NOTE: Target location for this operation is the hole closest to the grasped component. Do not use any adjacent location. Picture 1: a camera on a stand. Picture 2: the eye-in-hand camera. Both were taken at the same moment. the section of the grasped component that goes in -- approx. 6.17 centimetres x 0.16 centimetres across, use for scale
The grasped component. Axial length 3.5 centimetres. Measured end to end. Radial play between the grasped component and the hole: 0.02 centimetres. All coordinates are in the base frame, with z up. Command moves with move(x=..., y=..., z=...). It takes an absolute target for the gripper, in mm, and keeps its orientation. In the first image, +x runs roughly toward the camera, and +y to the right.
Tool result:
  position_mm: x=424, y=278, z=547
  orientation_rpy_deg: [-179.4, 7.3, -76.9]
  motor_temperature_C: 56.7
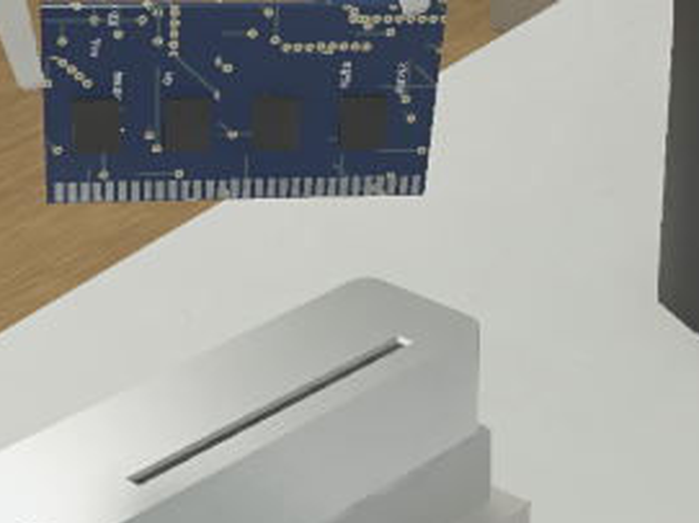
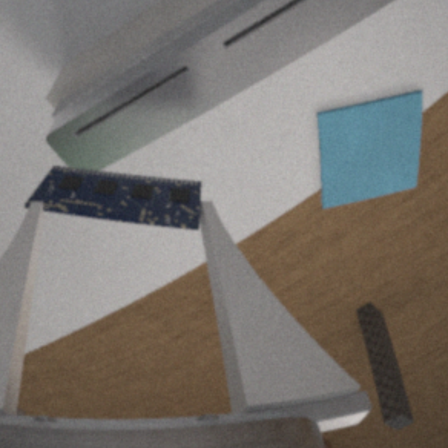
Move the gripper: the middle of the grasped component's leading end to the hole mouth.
move(x=440, y=284, z=517)
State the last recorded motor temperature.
56.7 C
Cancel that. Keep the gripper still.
move(x=424, y=278, z=547)
